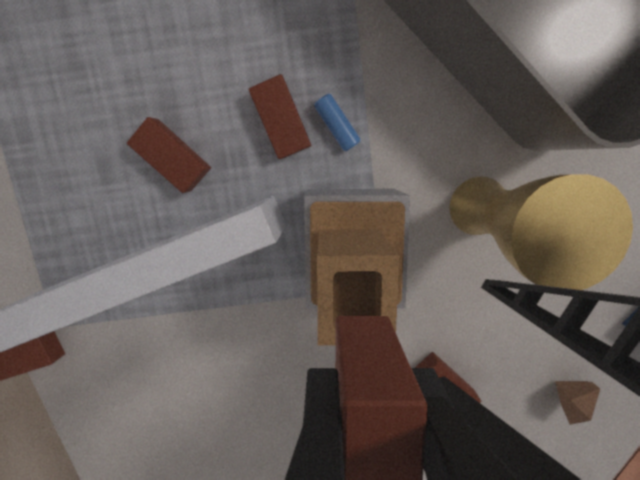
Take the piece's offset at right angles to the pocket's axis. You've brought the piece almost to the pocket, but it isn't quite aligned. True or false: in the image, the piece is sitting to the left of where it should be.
True

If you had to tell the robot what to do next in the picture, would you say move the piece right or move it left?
I'd say move it right.

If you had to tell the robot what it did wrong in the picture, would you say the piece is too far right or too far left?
I'd say it's too far left.
